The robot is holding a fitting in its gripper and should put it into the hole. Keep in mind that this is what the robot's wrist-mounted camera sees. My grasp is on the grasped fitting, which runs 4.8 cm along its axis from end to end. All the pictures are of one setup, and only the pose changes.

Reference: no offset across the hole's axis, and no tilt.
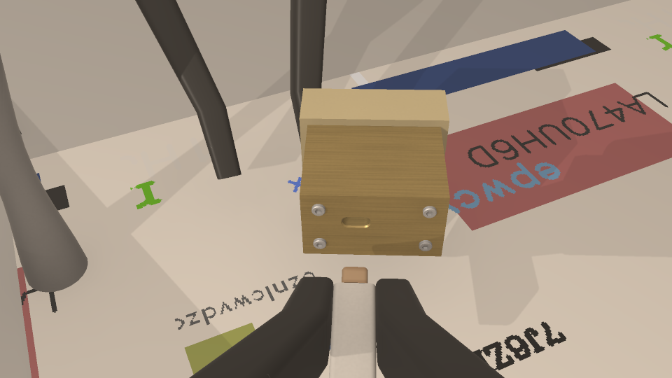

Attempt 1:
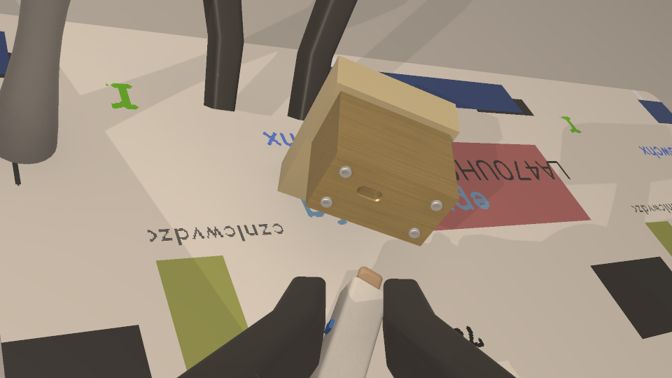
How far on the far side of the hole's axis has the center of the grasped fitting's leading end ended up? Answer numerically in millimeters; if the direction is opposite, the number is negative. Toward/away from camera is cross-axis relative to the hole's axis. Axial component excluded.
-3

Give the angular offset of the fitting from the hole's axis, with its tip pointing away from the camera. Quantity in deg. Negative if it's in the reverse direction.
5

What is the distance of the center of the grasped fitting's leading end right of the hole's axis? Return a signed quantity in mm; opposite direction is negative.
0

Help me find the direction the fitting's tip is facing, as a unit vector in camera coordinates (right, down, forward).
[0.27, -0.59, 0.76]

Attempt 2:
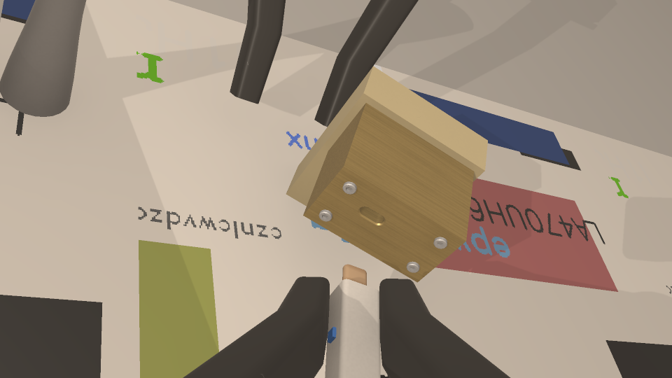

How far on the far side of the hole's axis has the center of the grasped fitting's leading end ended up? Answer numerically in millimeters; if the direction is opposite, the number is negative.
2

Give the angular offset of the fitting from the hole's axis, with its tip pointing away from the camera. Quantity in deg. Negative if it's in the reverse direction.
0

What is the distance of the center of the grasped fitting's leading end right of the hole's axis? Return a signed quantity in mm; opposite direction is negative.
-1

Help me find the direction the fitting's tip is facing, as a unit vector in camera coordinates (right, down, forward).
[0.04, -0.68, 0.73]

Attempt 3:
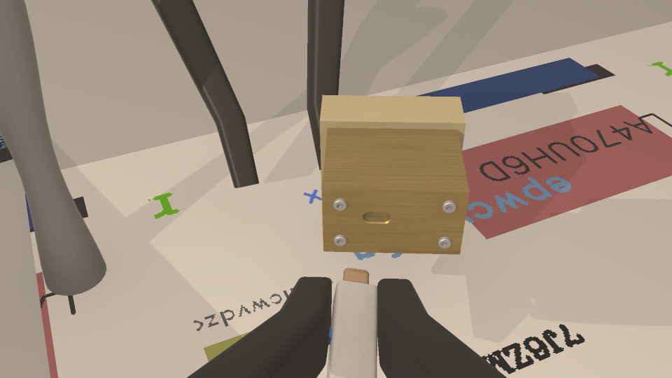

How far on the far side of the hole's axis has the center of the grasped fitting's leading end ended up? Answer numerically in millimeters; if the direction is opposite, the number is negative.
1

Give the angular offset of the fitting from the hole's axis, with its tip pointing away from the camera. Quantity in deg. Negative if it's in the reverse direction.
0

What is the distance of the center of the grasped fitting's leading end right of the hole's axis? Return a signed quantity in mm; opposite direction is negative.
-6

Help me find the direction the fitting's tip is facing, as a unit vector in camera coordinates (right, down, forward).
[0.06, -0.62, 0.78]

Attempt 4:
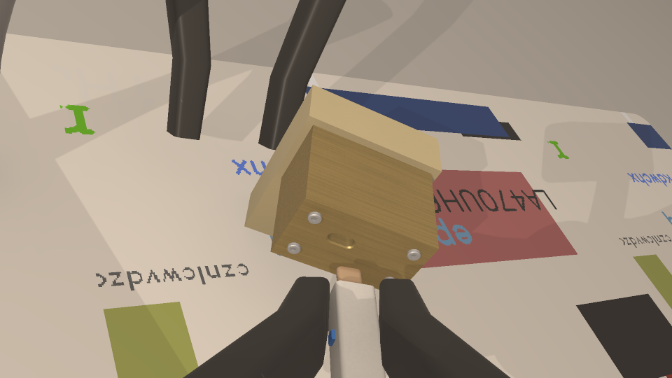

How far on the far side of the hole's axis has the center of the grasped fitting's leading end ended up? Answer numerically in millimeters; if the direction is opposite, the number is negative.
-1

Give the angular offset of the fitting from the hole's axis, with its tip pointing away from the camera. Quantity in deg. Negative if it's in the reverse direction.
2

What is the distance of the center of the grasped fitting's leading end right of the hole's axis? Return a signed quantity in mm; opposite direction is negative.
2

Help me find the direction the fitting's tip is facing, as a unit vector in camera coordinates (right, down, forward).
[-0.05, -0.66, 0.75]

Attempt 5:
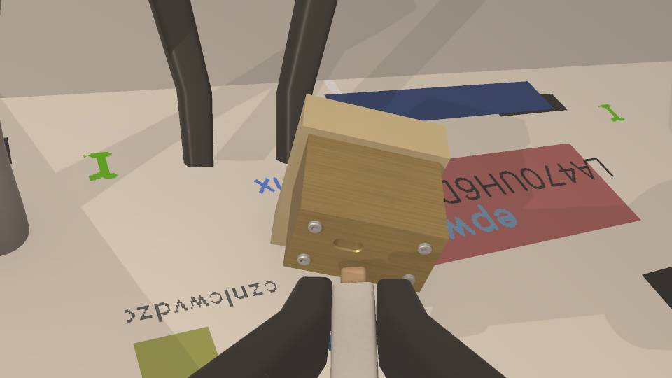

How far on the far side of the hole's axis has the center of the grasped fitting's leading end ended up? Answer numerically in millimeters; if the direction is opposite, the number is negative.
0

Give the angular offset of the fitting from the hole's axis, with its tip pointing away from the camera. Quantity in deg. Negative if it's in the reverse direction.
1

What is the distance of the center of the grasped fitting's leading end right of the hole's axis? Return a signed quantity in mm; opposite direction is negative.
2

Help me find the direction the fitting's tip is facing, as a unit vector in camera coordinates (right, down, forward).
[0.01, -0.67, 0.74]

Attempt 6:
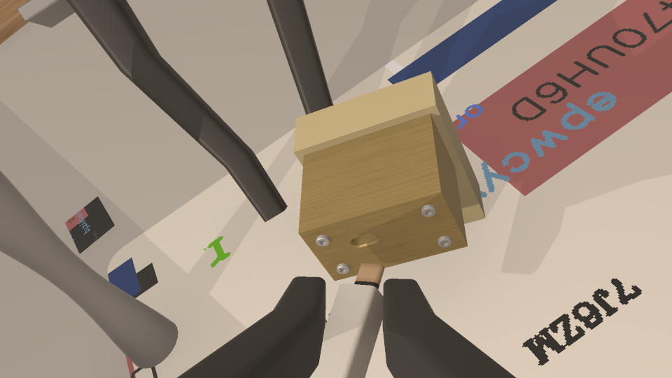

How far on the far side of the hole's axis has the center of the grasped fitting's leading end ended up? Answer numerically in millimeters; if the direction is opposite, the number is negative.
-5

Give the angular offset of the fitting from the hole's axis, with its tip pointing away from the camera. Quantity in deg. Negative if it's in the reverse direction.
-10

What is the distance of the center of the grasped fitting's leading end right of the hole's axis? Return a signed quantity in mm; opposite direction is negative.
2

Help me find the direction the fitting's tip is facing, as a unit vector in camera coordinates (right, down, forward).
[0.31, -0.79, 0.52]

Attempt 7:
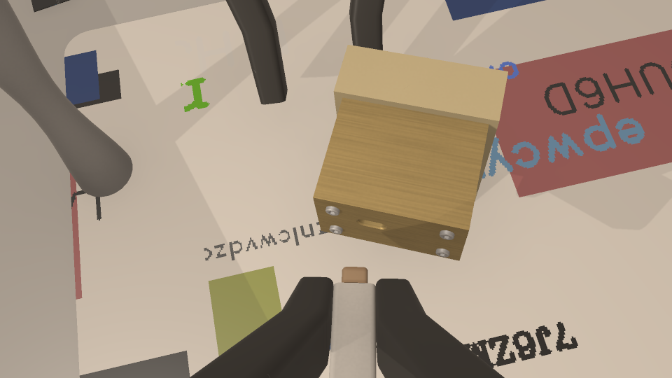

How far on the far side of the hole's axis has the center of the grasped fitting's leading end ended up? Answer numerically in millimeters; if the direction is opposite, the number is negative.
0

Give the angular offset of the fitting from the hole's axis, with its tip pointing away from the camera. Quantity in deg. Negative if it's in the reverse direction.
24

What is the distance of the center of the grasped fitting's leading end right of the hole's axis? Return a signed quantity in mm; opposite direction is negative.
-1

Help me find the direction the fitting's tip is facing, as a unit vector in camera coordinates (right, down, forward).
[0.04, -0.68, 0.73]
